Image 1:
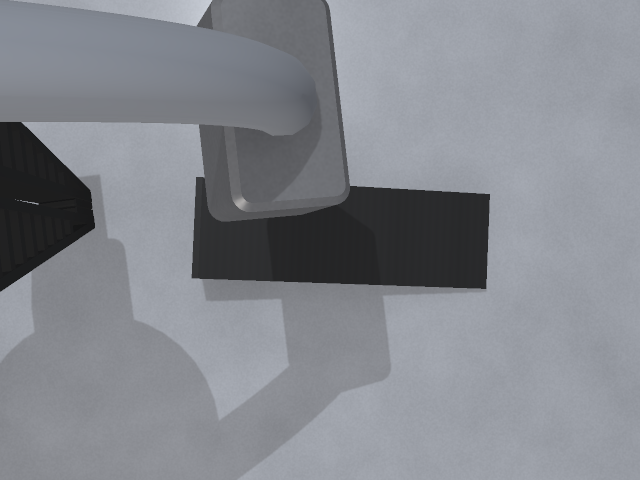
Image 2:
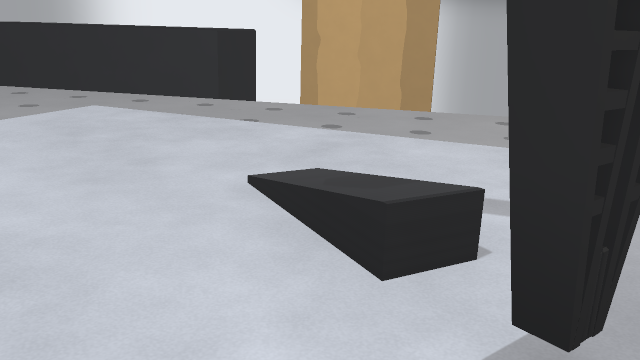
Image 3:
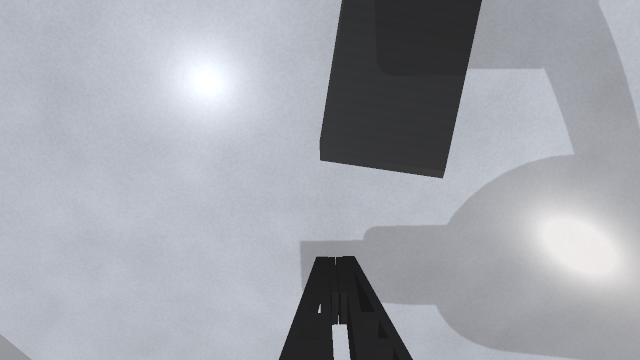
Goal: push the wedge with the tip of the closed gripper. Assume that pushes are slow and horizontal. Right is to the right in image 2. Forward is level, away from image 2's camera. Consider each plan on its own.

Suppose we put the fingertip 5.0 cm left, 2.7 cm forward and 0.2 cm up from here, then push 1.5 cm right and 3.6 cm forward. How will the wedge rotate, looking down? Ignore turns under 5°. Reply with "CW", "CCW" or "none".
CCW

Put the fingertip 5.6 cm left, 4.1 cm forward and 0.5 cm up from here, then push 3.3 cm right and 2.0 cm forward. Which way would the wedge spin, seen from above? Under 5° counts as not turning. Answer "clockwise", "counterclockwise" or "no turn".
counterclockwise

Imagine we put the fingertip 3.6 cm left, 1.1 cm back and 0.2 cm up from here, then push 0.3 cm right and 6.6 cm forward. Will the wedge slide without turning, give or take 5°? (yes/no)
no

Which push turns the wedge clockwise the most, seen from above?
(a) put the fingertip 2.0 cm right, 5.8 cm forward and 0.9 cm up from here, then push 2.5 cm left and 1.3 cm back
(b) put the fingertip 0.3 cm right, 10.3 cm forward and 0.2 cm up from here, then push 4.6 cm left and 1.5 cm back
(a)

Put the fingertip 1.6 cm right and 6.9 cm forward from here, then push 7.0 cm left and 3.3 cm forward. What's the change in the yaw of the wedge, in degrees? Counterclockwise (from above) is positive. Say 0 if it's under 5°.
24

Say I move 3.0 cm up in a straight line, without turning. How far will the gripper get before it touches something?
All the way
